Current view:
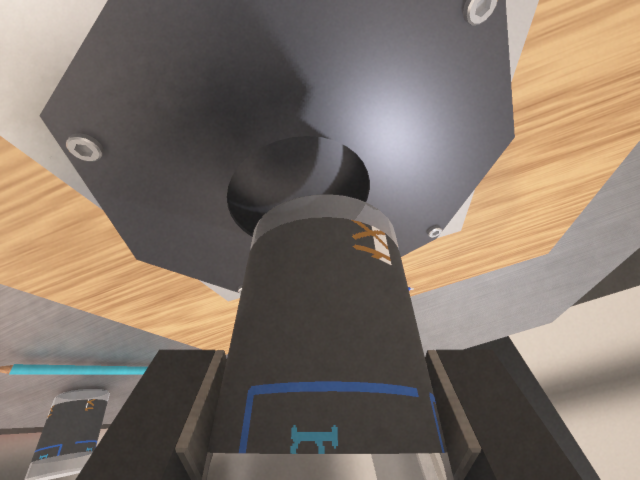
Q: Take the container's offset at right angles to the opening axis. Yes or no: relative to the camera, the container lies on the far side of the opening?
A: Yes

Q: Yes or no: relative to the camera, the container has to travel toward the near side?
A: Yes

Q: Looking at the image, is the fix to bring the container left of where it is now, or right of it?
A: The fix is to bring it left.

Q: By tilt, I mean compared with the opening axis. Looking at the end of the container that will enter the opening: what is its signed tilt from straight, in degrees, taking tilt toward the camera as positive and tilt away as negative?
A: -2°

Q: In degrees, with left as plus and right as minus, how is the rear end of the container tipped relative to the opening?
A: +11°

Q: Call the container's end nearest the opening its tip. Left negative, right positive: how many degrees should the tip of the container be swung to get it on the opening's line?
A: -11°

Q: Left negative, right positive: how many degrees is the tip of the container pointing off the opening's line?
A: 11°
